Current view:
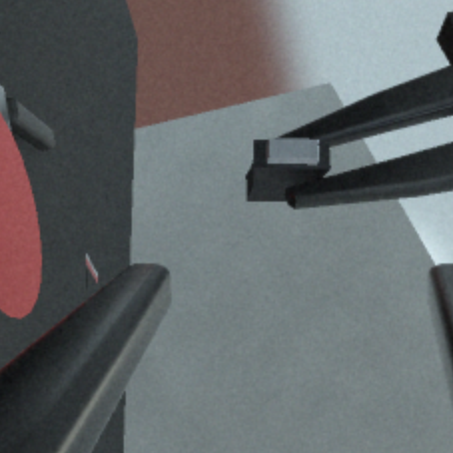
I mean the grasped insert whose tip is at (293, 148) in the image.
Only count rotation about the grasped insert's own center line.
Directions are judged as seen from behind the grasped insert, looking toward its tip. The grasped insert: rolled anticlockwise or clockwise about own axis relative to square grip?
Anticlockwise
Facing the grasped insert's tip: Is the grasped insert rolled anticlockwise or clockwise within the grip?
Clockwise
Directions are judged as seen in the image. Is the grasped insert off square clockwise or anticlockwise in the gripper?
Clockwise
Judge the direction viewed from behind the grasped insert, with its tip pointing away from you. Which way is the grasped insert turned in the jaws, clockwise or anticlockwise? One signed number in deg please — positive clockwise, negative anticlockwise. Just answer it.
-17
